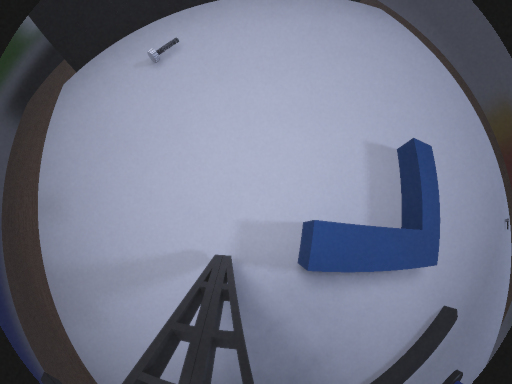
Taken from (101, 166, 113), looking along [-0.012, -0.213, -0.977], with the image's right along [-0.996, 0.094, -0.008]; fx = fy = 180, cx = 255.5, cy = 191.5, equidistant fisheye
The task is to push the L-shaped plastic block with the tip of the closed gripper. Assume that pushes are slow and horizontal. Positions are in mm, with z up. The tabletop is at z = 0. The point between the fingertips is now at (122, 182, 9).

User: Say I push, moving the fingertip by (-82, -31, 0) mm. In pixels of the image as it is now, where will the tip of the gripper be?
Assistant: (348, 194)

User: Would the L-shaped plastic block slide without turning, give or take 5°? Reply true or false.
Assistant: false

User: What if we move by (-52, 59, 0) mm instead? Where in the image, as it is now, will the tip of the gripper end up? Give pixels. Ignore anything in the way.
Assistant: (315, 335)

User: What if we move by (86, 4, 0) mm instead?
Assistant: (114, 262)
